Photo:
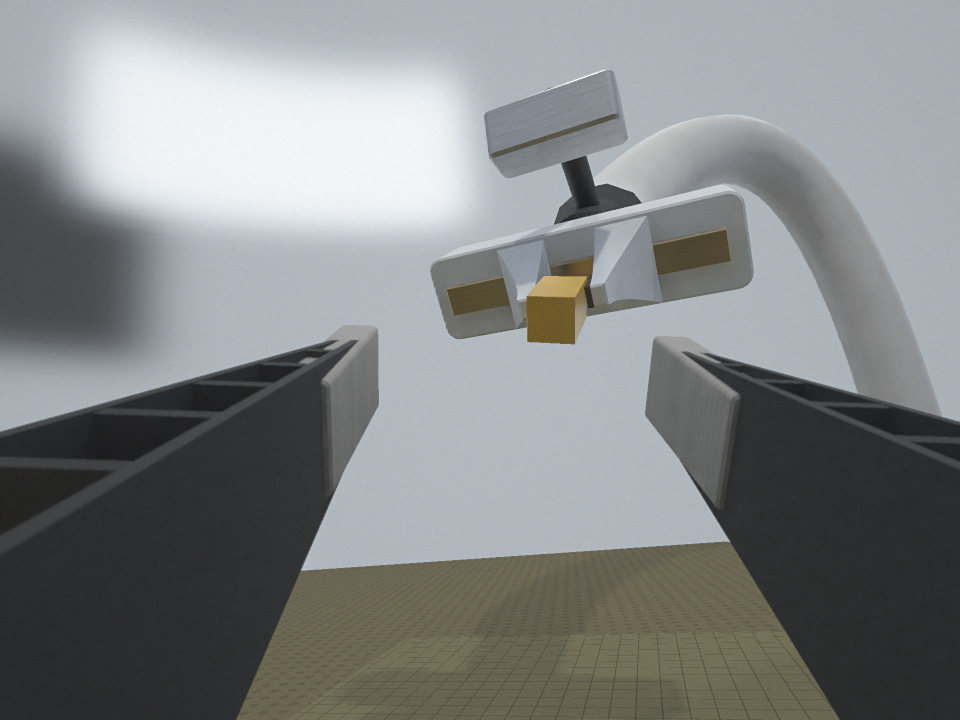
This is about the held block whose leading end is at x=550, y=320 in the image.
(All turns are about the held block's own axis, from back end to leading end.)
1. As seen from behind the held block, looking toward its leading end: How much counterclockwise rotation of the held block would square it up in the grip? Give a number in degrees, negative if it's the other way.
-13

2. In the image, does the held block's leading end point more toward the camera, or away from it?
Toward

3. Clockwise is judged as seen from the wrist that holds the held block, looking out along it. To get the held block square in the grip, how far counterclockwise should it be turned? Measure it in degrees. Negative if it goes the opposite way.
-13
